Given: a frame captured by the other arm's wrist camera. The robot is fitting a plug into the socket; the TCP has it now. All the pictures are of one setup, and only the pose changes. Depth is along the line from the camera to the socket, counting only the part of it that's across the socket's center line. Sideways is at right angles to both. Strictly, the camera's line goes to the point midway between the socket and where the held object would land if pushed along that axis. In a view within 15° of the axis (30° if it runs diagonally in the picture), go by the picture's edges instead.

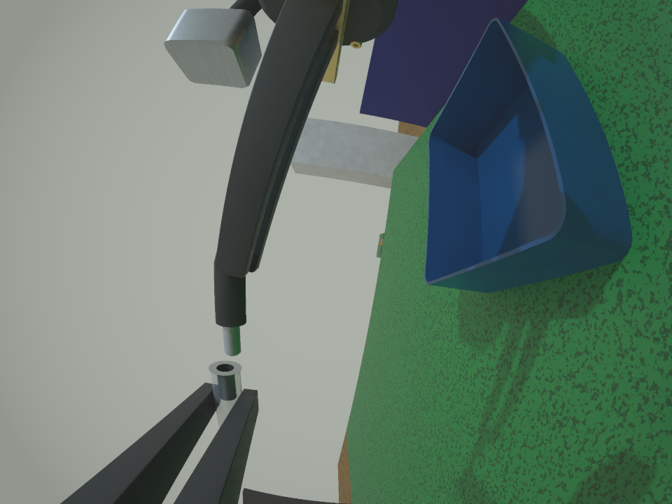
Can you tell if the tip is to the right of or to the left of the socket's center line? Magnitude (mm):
right, 2.9 mm
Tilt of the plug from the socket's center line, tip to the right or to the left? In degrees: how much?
right, 1°
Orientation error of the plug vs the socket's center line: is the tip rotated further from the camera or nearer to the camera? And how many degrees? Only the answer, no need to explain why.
further, 2°

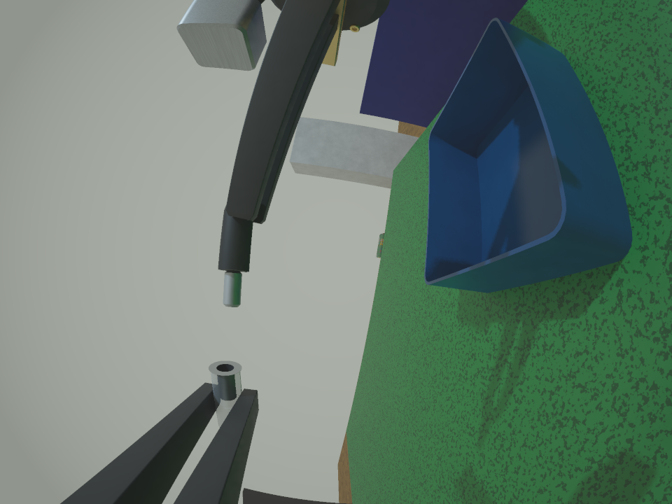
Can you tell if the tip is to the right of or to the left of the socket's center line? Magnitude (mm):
right, 3.1 mm
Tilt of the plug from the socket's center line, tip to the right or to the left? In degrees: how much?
left, 3°
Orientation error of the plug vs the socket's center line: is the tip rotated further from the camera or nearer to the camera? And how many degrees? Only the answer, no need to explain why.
nearer, 10°

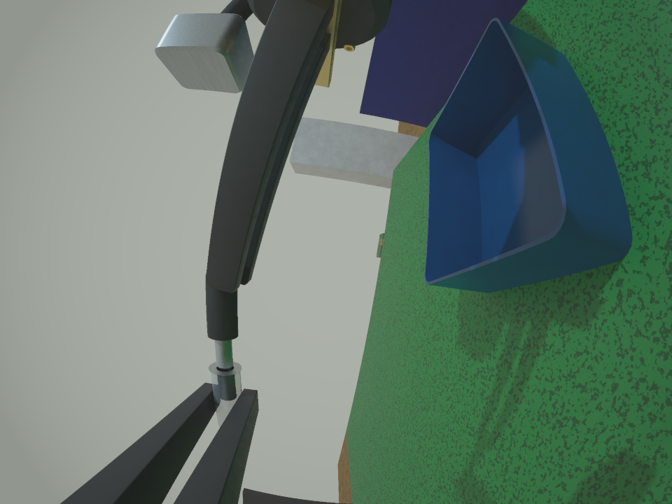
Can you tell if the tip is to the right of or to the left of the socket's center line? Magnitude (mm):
0.0 mm
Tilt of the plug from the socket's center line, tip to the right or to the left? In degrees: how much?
0°
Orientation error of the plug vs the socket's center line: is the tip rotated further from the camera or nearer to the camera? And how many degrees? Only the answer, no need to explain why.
0°

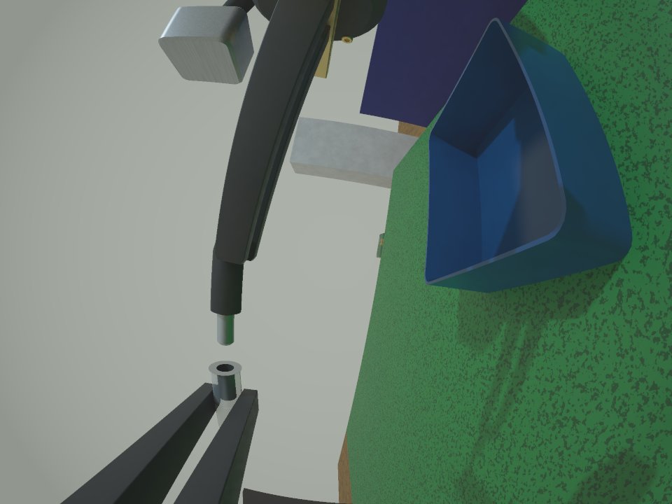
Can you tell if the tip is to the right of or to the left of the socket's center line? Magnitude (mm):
right, 0.7 mm
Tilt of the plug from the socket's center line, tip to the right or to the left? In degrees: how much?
left, 3°

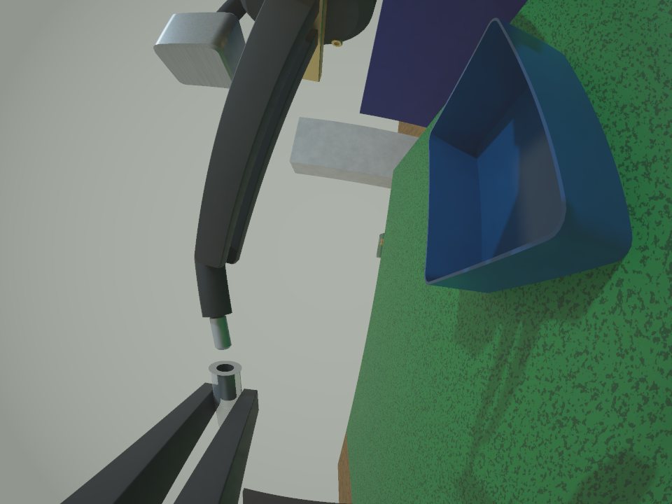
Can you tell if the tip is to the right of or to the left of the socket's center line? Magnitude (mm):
right, 0.1 mm
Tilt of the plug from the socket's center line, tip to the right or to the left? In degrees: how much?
right, 8°
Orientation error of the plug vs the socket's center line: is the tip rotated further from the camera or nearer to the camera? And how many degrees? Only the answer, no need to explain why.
nearer, 9°

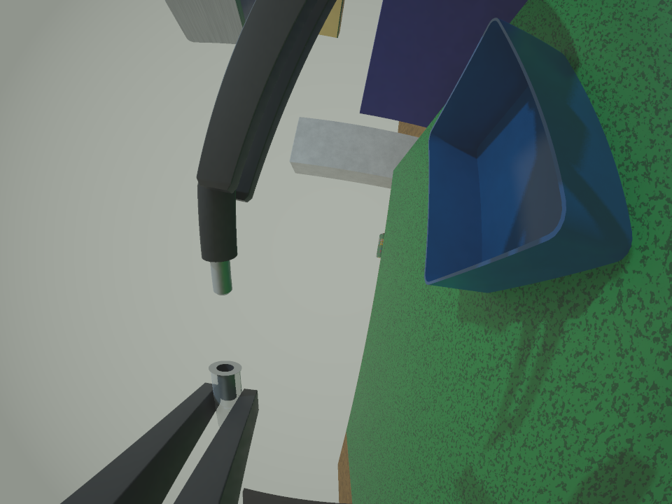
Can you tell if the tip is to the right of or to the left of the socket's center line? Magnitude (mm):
right, 0.5 mm
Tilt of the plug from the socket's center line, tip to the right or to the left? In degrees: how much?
right, 6°
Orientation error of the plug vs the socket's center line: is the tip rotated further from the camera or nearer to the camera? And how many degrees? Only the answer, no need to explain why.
further, 17°

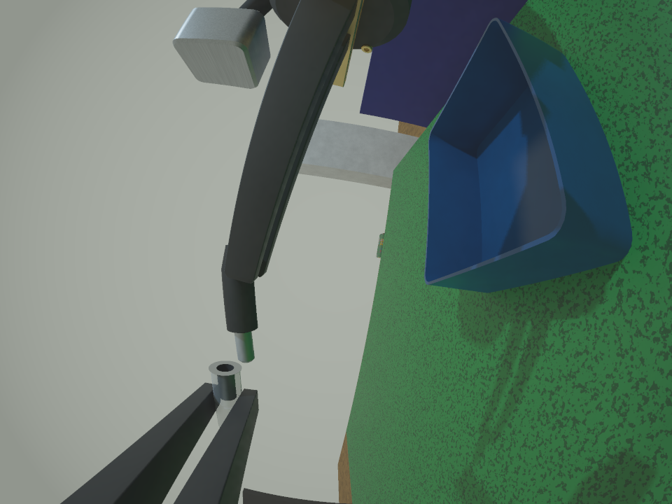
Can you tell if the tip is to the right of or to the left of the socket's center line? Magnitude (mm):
right, 7.1 mm
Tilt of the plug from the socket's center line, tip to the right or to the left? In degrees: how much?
right, 5°

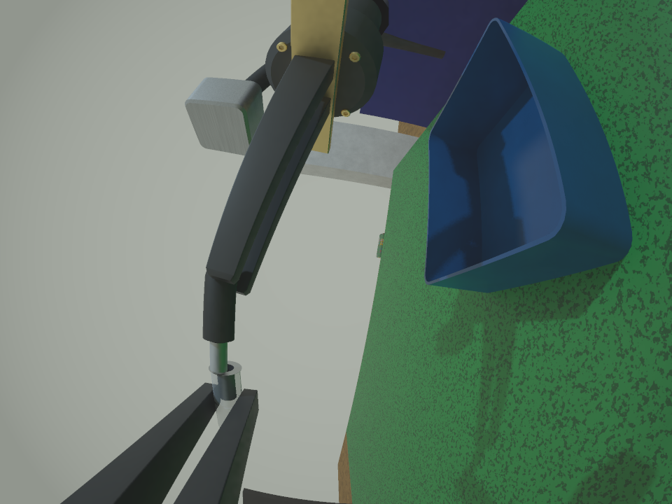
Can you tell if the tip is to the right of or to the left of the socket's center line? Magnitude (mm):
left, 2.2 mm
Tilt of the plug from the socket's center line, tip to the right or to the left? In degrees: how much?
left, 4°
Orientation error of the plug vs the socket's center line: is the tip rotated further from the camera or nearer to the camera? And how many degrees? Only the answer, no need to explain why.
nearer, 5°
